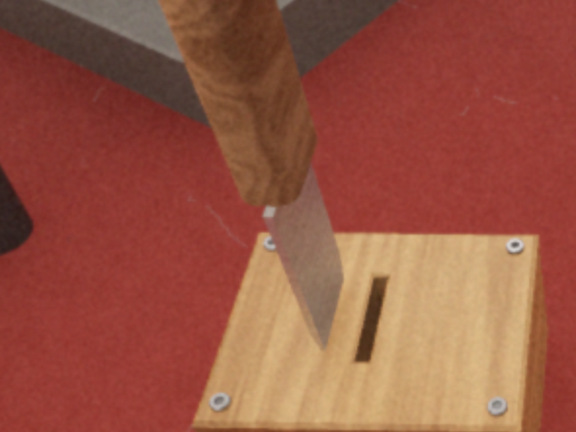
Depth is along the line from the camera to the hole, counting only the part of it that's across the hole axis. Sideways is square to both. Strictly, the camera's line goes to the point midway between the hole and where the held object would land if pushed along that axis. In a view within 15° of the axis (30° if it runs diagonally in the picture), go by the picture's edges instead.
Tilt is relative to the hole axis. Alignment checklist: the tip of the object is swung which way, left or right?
left

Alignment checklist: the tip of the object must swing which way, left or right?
right

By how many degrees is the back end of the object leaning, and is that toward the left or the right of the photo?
2°, toward the right.

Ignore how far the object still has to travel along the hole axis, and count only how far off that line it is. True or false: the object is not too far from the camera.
False

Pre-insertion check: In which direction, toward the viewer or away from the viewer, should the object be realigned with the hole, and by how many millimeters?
Toward the viewer, 4.2 mm

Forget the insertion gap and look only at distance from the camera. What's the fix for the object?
Move it toward the camera.

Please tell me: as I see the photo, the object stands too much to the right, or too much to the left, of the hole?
Too much to the left

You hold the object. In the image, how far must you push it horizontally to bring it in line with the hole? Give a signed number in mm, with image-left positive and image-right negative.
-8.1 mm

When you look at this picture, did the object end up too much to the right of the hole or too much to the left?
left
